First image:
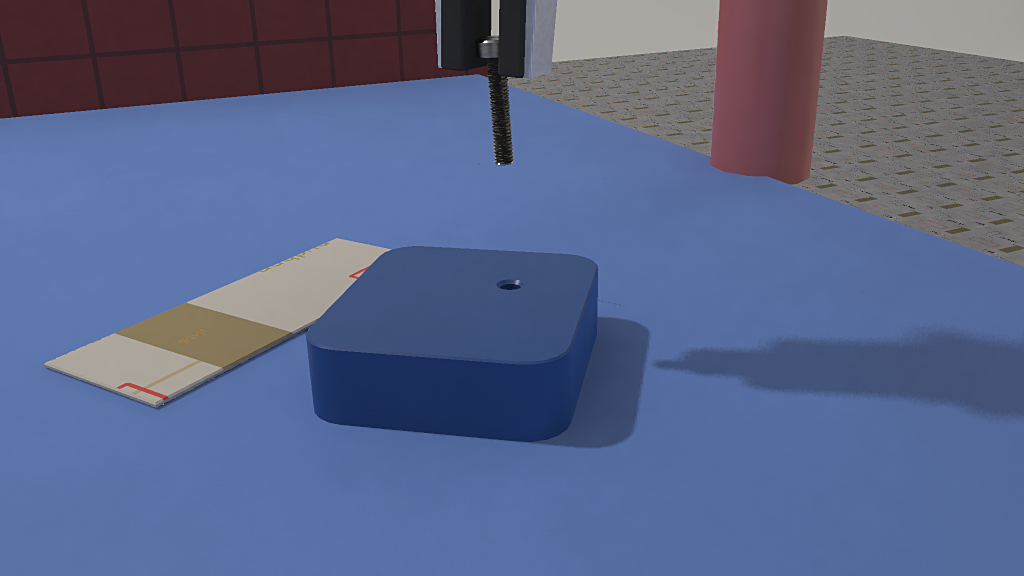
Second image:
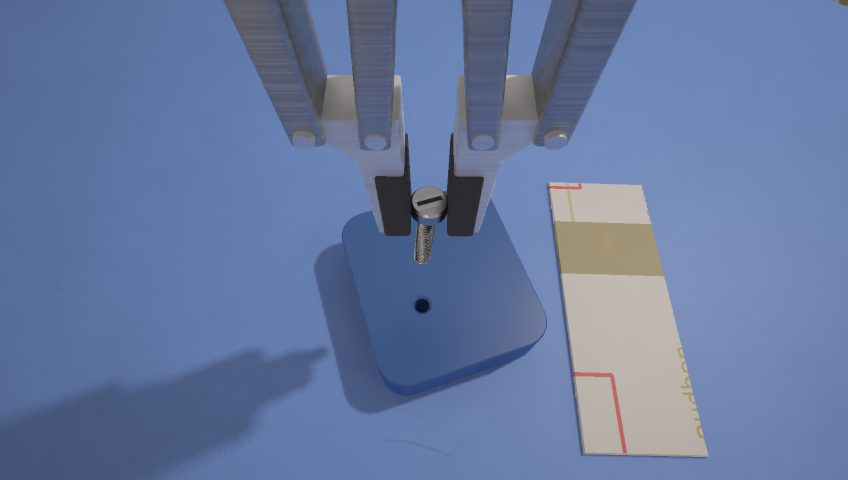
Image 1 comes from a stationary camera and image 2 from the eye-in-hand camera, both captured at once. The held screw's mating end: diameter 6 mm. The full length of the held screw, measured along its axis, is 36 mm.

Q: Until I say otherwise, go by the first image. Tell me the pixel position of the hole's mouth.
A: [510, 284]
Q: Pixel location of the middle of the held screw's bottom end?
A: [504, 163]
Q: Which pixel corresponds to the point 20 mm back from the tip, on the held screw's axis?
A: [499, 95]
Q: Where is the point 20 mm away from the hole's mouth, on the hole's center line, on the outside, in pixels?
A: [509, 224]
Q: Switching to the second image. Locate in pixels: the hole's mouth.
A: [422, 304]
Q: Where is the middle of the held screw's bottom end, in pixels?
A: [421, 257]
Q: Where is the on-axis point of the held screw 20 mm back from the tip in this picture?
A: [425, 229]
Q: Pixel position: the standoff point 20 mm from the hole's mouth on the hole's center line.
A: [423, 287]
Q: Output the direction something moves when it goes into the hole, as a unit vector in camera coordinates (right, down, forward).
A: [-0.03, 0.46, 0.89]
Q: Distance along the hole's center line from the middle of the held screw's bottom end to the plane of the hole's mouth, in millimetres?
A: 40.3 mm
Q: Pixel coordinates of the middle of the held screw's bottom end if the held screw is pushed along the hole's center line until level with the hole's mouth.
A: [419, 296]
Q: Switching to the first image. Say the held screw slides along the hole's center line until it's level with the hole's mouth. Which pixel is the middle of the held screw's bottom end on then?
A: [506, 289]
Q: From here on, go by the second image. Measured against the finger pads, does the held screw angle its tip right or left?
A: Left
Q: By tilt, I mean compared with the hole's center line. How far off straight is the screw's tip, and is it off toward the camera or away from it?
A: 2°, toward the camera
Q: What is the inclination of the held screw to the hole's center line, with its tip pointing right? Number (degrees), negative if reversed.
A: -2
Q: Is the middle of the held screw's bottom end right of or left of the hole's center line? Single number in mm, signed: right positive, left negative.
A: -1.2
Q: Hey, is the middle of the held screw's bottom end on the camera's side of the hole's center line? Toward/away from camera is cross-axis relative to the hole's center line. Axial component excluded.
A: No
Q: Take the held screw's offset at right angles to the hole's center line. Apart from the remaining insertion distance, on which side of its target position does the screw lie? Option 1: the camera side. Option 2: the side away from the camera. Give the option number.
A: 2
